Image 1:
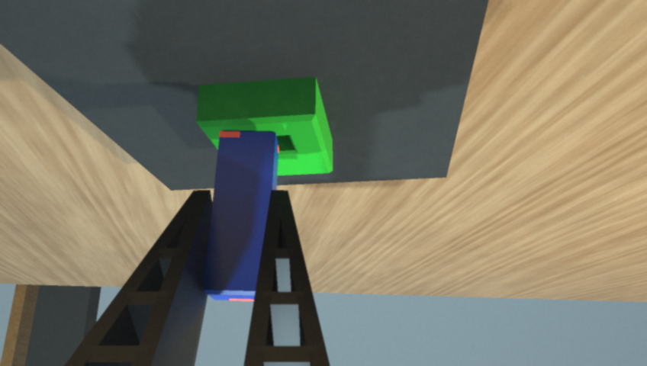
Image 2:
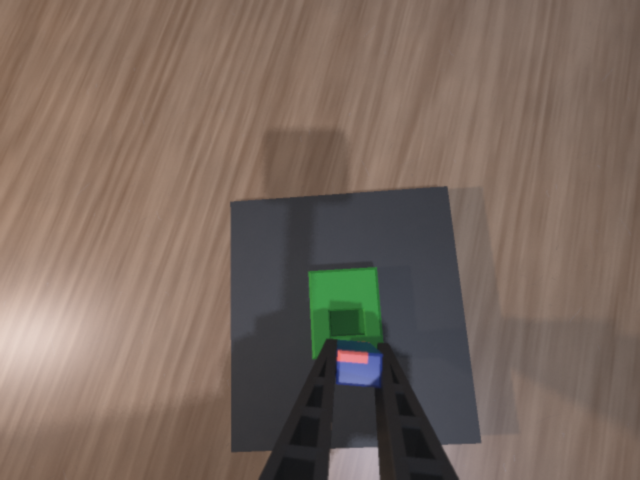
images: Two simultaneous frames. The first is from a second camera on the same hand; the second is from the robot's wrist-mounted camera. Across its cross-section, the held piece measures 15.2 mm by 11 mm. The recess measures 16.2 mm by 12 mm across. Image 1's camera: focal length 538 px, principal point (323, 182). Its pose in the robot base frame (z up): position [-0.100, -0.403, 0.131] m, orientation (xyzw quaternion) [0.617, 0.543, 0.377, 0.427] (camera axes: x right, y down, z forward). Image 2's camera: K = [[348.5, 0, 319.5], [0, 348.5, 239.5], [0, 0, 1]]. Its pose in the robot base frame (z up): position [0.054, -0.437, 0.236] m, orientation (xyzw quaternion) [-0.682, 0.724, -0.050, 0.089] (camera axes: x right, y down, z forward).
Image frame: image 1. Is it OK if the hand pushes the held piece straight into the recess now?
Not yet. Roll the held piece 7° anticlockwise, as seen from its tail end. Shift the held piece 5 mm to the right and 13 mm further from the camera. Then slide it straight in.
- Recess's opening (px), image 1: (265, 146)
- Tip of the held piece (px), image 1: (250, 137)
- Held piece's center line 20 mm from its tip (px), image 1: (245, 205)
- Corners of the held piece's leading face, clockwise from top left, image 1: (223, 129), (272, 130), (275, 145), (229, 143)
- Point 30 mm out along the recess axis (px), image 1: (262, 241)
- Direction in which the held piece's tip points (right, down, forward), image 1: [0.03, -0.94, 0.35]
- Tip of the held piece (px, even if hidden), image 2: (351, 352)
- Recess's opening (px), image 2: (347, 322)
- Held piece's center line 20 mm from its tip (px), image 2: (354, 358)
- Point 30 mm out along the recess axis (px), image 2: (348, 325)
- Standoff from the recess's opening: 3 mm
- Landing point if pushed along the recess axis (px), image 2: (351, 351)
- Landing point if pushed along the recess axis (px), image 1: (251, 126)
